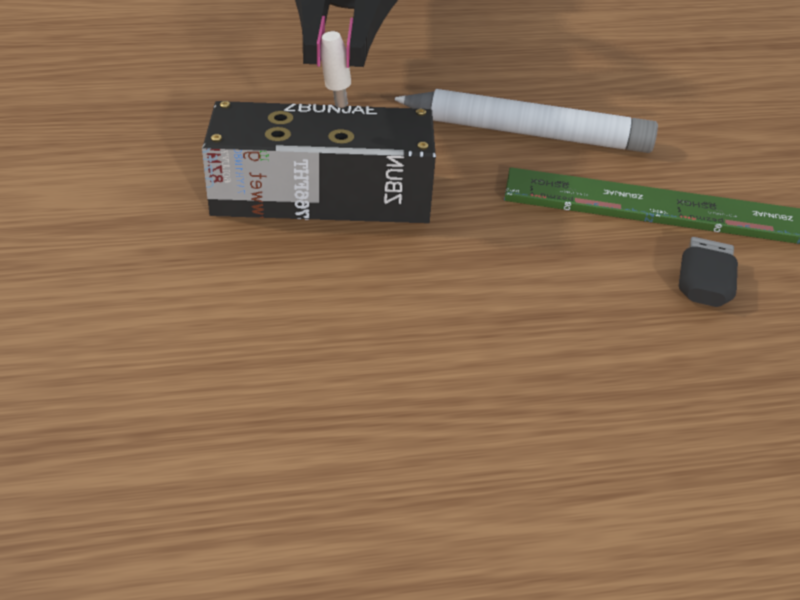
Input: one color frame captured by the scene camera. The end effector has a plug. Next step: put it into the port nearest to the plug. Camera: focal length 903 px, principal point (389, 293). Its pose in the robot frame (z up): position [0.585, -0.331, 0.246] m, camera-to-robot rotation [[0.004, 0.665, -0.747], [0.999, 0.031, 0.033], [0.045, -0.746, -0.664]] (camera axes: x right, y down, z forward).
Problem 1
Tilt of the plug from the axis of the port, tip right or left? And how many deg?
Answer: Right, 8°

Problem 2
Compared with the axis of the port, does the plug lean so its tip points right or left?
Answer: Right

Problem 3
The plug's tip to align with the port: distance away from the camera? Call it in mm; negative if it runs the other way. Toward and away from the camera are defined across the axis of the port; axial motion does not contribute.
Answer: -1.7

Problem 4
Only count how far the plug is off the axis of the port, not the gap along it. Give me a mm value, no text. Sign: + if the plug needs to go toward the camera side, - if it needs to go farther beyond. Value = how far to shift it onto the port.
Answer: 1.7

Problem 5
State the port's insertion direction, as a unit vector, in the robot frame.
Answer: [0.00, 0.00, -1.00]

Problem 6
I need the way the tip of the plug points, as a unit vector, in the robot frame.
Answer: [-0.07, 0.14, -0.99]

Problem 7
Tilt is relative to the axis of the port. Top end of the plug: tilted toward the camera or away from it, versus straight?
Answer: Toward

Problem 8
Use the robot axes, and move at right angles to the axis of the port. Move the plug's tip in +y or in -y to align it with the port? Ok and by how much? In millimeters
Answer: 0.0 mm

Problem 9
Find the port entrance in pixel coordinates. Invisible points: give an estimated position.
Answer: (341, 136)

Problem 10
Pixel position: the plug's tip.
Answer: (341, 105)

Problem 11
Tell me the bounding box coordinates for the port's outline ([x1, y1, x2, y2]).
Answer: [334, 132, 348, 140]

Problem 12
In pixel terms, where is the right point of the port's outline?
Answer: (348, 136)

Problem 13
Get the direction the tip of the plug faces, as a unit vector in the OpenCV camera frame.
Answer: [0.09, 0.70, 0.71]

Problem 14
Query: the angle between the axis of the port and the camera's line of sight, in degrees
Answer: 58°

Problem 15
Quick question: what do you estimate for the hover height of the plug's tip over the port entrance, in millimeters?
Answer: 14.1 mm

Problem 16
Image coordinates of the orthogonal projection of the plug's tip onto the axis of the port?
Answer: (341, 107)

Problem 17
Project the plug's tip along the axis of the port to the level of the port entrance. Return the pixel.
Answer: (341, 134)

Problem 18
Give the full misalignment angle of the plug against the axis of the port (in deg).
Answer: 9°
